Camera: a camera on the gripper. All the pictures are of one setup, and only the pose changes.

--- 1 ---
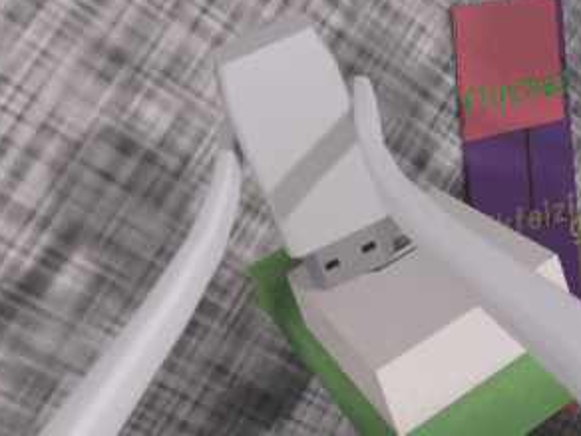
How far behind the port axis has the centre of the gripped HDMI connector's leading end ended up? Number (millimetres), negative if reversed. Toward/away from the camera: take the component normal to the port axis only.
-2

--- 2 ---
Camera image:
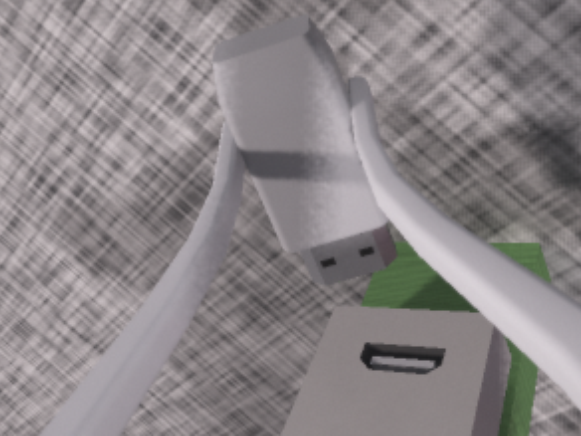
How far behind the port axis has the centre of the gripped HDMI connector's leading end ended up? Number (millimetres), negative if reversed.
-2

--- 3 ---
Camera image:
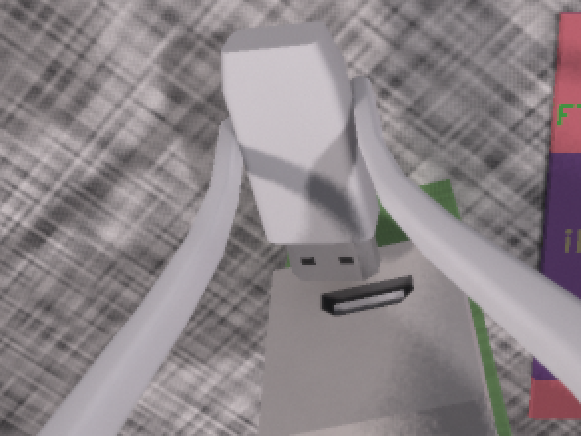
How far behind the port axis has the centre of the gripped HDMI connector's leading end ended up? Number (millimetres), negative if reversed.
4
